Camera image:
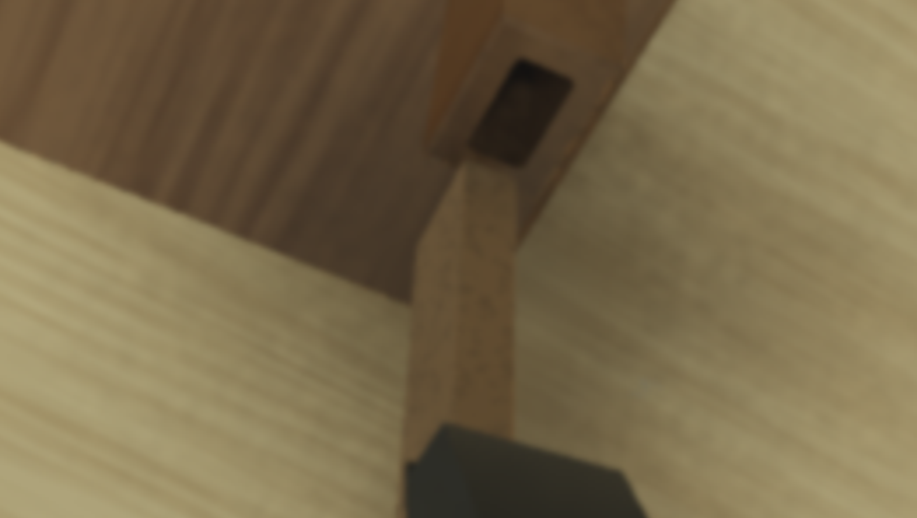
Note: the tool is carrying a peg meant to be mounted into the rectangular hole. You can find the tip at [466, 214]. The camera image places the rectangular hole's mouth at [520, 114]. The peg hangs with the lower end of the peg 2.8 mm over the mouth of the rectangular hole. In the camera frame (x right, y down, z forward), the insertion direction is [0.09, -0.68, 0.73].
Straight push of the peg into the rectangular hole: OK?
Not yet. Swing the peg's back end 2.7 deg to the left and 6.9 deg away from the viewer, pivoting on its tip. Move the peg 2.8 mm to the right and 6.7 mm toward the viewer. Then push it straight in.
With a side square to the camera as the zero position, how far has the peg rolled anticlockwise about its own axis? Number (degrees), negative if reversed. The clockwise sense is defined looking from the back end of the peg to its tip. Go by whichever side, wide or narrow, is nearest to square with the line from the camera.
-22.7
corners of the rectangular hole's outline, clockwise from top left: [518, 55], [577, 81], [522, 171], [464, 147]
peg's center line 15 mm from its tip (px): [460, 342]
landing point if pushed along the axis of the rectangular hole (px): [469, 188]
